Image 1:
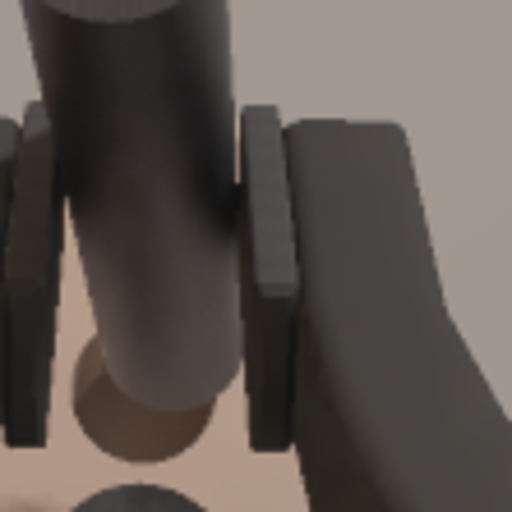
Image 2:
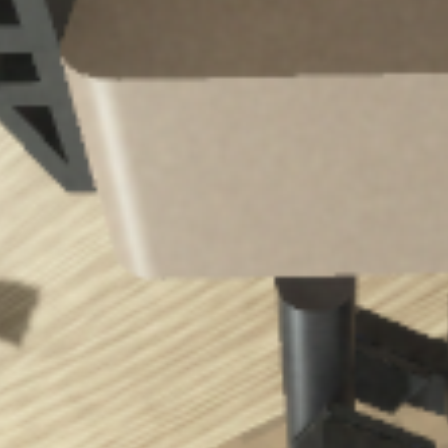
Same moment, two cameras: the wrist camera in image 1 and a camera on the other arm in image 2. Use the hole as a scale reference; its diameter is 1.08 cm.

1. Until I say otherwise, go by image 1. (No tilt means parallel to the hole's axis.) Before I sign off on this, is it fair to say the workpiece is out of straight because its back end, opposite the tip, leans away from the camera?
Yes
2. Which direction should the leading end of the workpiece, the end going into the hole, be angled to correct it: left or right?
left
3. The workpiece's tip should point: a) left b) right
a
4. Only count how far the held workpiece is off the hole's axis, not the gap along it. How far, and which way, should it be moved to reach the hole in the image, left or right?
2.0 mm left
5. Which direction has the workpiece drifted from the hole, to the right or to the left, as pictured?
It has drifted to the right.
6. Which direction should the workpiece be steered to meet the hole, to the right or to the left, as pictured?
It should be steered to the left.
